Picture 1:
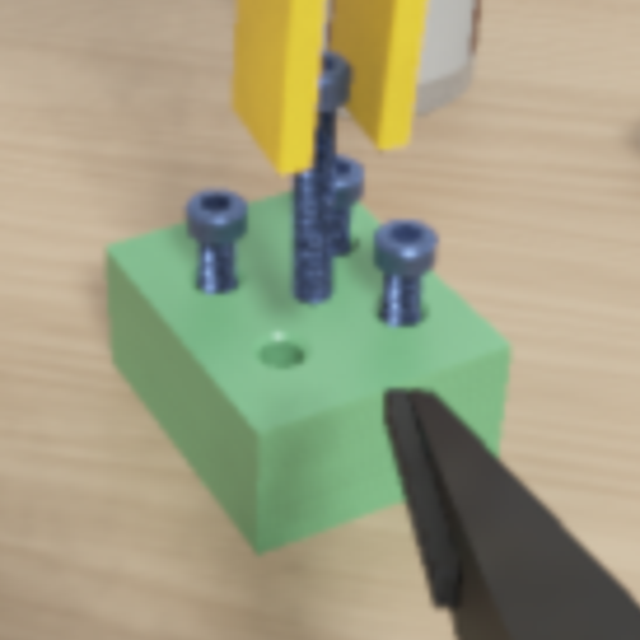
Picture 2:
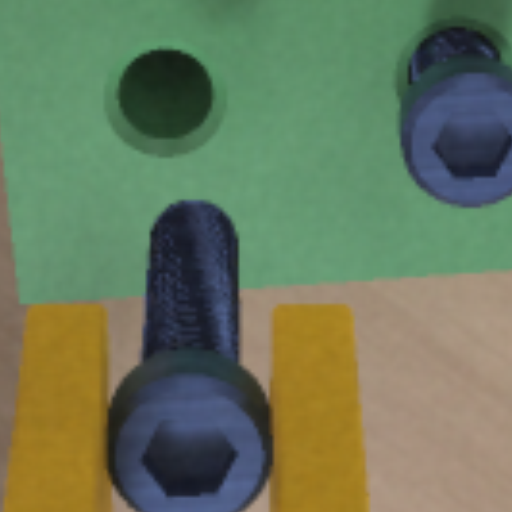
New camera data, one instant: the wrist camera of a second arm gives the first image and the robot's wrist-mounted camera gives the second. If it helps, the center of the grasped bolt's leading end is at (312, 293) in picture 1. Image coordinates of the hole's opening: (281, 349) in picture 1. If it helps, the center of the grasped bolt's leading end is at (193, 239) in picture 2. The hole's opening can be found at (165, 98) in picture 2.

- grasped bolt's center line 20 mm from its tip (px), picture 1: (313, 168)
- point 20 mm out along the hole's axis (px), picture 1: (283, 235)
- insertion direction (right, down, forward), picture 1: [0.03, 0.78, 0.63]
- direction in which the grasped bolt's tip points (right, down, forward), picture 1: [0.04, 0.80, 0.60]
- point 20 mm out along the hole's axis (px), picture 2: (160, 201)
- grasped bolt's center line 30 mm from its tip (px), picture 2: (189, 420)
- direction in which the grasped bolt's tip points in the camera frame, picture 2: [0.00, -0.39, 0.92]
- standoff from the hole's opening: 13 mm
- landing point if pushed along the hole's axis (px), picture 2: (195, 171)
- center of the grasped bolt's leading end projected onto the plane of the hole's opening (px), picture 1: (310, 367)
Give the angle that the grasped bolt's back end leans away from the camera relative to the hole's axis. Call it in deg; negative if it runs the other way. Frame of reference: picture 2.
-2
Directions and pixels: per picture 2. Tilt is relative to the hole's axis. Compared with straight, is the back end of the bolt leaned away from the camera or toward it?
Toward the camera
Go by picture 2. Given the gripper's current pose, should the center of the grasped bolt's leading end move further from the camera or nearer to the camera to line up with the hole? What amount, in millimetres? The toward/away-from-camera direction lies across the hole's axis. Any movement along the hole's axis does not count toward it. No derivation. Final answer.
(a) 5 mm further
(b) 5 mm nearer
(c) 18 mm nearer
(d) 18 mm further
b
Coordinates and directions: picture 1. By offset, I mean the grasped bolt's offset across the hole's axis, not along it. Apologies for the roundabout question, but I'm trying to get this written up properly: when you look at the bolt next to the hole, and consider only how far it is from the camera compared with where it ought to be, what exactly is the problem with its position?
It's too close to the camera
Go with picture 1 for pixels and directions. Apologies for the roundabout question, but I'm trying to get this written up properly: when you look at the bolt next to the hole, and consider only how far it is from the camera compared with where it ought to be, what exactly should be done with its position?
Move it farther from the camera
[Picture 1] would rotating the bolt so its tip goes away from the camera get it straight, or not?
yes
